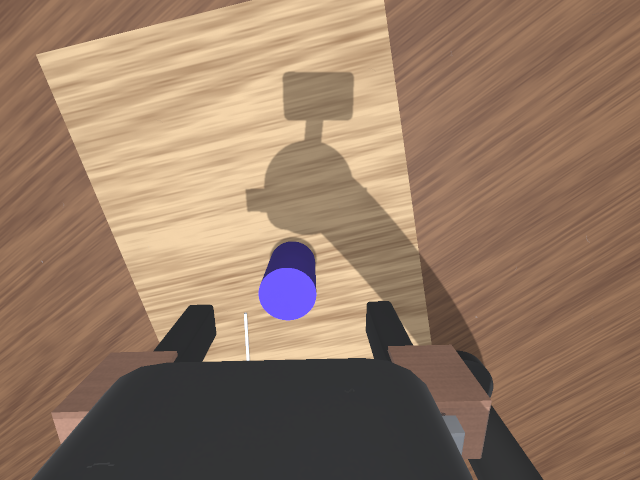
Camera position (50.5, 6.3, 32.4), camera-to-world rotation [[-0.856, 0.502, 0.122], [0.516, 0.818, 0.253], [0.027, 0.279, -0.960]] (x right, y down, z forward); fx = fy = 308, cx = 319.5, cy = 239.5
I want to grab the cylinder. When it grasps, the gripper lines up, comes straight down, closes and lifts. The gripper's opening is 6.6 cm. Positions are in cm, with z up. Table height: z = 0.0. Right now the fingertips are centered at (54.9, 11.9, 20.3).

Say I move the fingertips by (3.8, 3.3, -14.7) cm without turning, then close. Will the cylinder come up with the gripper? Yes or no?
Yes

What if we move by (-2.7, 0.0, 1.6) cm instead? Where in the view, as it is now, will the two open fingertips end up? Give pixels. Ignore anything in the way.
(260, 309) and (433, 306)

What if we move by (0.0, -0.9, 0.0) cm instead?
(203, 304) and (355, 301)

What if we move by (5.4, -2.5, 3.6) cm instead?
(0, 398) and (204, 393)

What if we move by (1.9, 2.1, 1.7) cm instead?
(196, 401) and (357, 397)

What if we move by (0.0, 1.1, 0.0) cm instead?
(230, 339) and (377, 335)

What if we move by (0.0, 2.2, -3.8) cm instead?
(257, 314) and (372, 311)

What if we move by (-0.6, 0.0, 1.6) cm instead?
(214, 335) and (385, 331)
